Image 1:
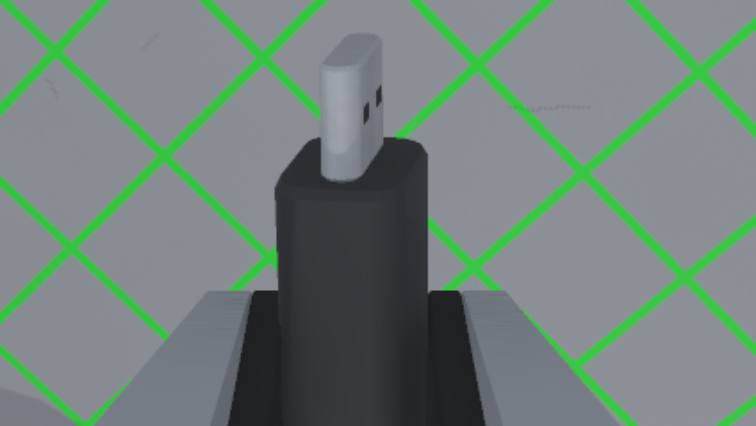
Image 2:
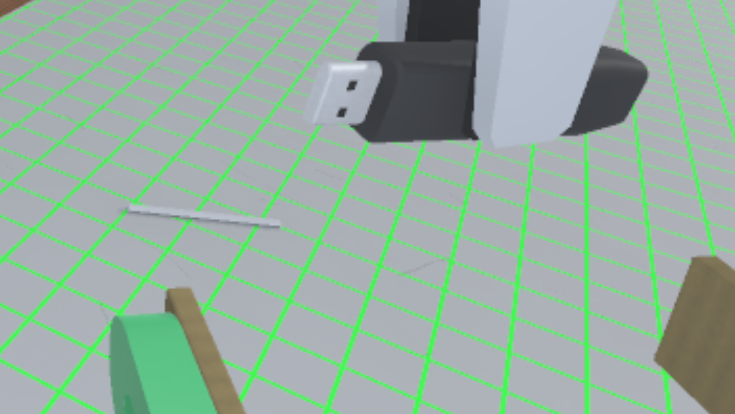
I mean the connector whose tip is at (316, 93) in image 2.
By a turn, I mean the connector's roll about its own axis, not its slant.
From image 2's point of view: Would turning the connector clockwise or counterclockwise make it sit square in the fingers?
counterclockwise
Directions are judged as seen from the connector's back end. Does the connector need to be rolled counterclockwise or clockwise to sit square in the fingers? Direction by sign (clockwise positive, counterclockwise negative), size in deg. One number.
13
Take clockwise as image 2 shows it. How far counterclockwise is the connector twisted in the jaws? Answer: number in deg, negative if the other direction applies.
-13
